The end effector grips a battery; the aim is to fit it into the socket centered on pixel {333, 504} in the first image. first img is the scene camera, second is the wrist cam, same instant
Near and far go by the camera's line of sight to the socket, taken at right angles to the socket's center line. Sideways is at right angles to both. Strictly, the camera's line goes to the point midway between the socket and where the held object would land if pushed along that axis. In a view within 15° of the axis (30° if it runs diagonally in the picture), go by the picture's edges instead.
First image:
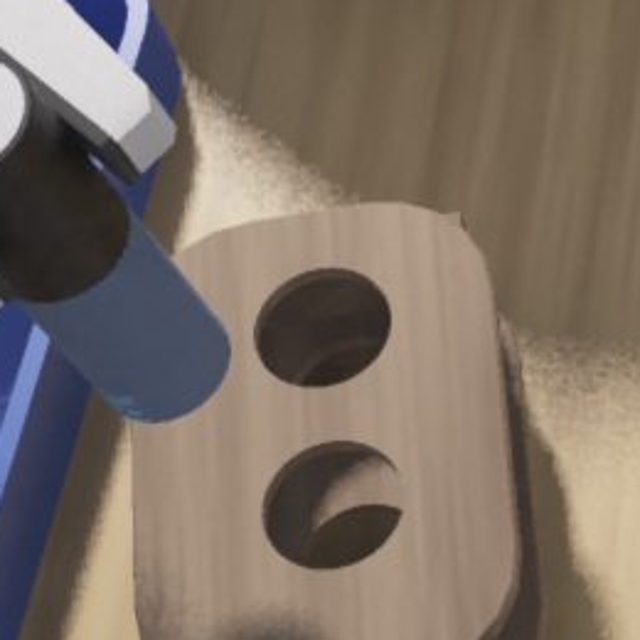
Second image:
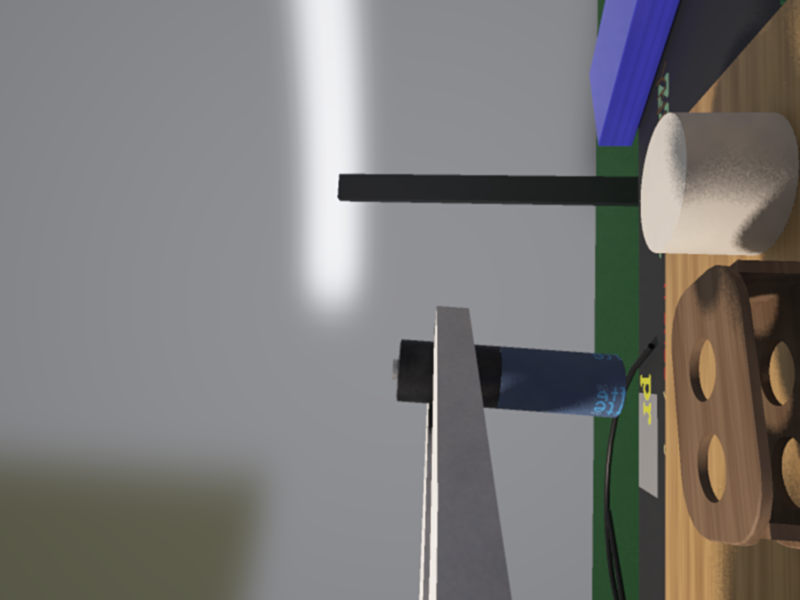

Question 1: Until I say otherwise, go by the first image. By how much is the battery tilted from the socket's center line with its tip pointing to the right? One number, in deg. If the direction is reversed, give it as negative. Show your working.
Tip at [167, 364]
30 mm back along its center line: [48, 226]
If it were straight, that would be at [80, 220]
The difference has a component of 31.0 px to the left
At about 10.71 px/mm, that's 31.0 / 10.71 = 2.9 mm
Its tail end leans asin(2.9 / 30) = 6° that way, so its tip points to the right
Answer: 6
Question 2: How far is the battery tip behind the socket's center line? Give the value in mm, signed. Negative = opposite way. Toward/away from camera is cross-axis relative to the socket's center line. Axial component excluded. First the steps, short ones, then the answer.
The first image: tip at [167, 364], socket at [333, 504]
The second image: tip at [616, 385], socket at [701, 368]
Let g be the gap along the axis, d the offset away from the first image's camera, and s the offset to the right in the first image
s ≈ -7.9 mm
In the first image it looks 21.5 mm out along the axis: 0.48 g + 0.88 d + 0.02 s = 21.5
In the second image it looks 17.4 mm out along the axis: 0.93 g - 0.21 d + 0.29 s = 17.4
Solving: g = 23.8 mm, d = 11.6 mm
Answer: 11.6
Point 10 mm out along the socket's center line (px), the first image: [312, 465]
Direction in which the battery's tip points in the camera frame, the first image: [0.12, 0.48, 0.87]
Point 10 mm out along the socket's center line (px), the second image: [659, 366]
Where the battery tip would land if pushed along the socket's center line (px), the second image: [725, 391]
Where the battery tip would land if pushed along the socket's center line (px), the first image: [225, 461]
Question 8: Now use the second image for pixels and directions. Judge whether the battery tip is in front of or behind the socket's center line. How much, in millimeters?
In front, 13.2 mm
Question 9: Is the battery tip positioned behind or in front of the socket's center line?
In front
